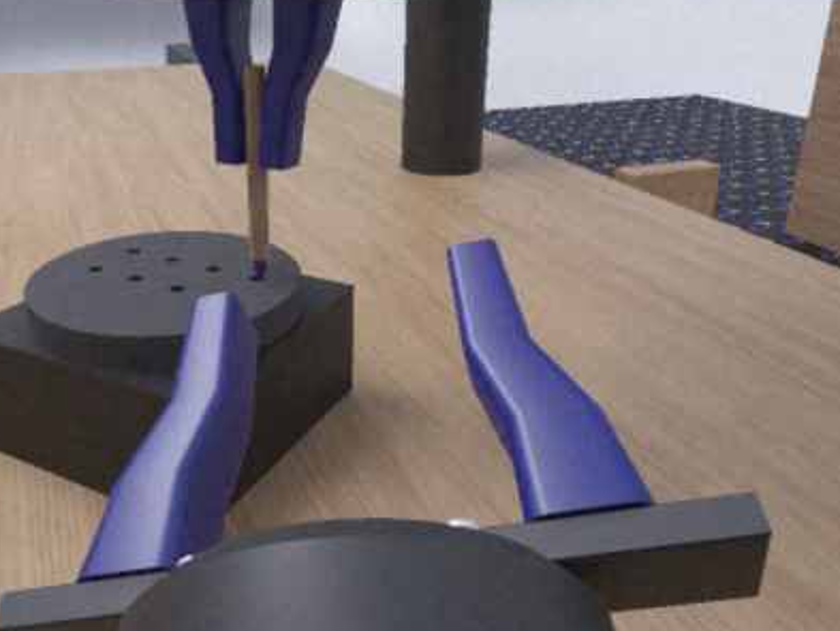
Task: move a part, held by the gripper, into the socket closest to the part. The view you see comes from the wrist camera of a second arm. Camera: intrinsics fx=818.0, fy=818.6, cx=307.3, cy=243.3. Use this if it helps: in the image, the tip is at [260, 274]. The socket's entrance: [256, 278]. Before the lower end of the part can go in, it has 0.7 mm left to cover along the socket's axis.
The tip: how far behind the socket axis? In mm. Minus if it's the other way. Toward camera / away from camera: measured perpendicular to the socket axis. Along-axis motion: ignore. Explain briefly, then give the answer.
Tip at [260, 274], socket at [256, 278]
Gap along the axis ≈ 0.7 mm
Pushed straight in, it lands at [260, 276]
Its miss has a component of 1.8 px away from the viewer
Scale that way ≈ 1.11 px/mm
Offset = 1.8 / 1.11 = 1.6 mm
Answer: 1.6
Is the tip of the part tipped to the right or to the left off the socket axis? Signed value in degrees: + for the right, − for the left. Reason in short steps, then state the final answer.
Tip at [260, 274]
50 mm back along its center line: [256, 131]
If it were straight, that would be at [256, 131]
The difference has a component of 0.0 px to the left
At about 3.1 px/mm, that's 0.0 / 3.1 = 0.0 mm
Its top leans asin(0.0 / 50) = 0° that way
Answer: 0
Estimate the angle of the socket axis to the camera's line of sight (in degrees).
68
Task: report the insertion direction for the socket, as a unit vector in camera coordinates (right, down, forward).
[0.01, 0.94, 0.34]
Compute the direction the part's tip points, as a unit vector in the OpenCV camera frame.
[0.01, 0.94, 0.34]
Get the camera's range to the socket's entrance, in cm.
28.1 cm
